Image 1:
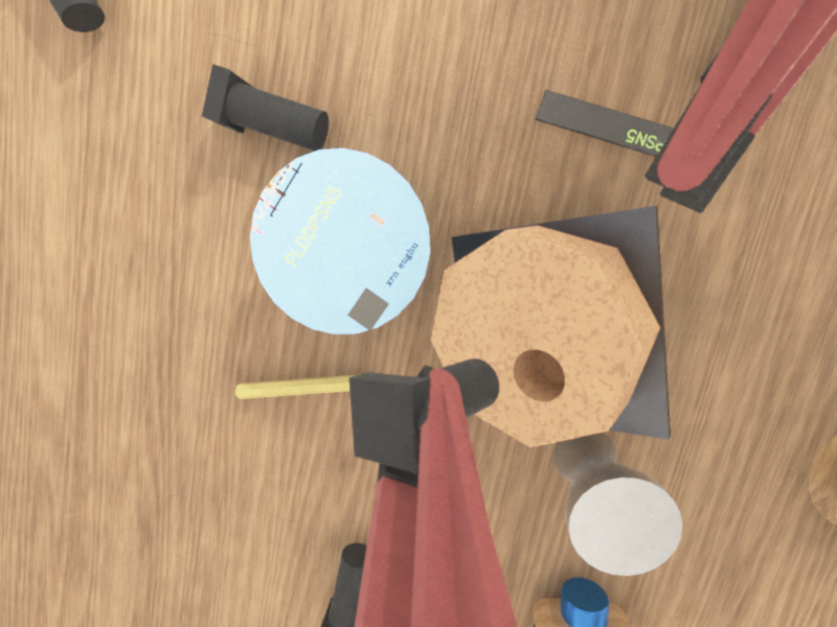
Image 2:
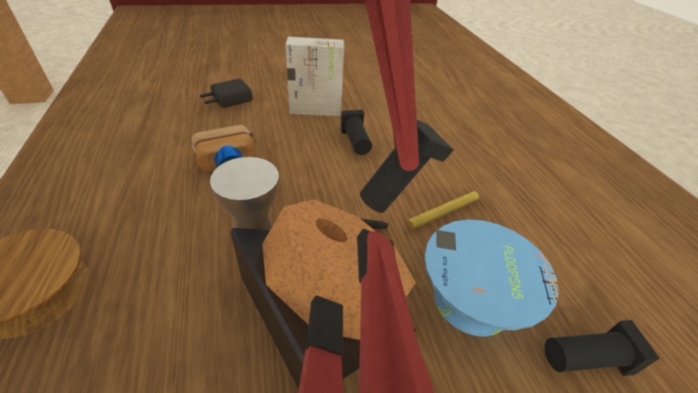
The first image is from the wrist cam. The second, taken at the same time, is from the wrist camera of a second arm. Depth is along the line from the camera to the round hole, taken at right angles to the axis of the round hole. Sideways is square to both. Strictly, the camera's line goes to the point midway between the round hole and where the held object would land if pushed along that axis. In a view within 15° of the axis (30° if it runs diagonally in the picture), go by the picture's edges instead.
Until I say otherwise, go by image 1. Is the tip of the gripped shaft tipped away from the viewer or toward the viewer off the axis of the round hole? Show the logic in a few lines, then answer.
If it were straight, the gripped shaft would be seen about 39° from end-on
It's seen about 33° from end-on
Its back end leans 39 - 33 = 6° toward the viewer, so its tip points away from the viewer
Answer: Away

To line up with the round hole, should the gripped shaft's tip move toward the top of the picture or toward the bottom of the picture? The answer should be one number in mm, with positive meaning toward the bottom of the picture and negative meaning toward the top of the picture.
12.2

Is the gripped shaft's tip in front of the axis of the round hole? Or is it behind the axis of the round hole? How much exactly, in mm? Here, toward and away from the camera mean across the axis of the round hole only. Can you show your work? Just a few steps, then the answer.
Image 1: tip at (476, 383), round hole at (538, 375)
Image 2: tip at (372, 201), round hole at (331, 230)
Let g be the gap along the axis, d the offset away from image 1's camera, and s the offset downward in image 1
s ≈ -12.2 mm
In image 1 it looks 21.9 mm out along the axis: 0.53 g + 0.85 d + 0.05 s = 21.9
In image 2 it looks 31.0 mm out along the axis: 0.91 g + 0.42 d + 0.02 s = 31.0
Solving: g = 31.0 mm, d = 7.1 mm
Answer: 7.1 mm behind

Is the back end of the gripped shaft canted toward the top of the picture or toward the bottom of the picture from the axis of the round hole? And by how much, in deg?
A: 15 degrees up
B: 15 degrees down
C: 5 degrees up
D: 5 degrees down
C
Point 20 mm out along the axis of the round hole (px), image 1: (518, 390)
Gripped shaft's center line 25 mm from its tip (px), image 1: (442, 397)
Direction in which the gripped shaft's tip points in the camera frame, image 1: [0.61, -0.08, 0.79]
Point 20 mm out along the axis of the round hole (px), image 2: (346, 207)
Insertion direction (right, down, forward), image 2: [-0.51, 0.80, 0.32]
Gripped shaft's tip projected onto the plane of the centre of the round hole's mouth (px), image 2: (349, 236)
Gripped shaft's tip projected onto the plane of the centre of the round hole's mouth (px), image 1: (511, 361)
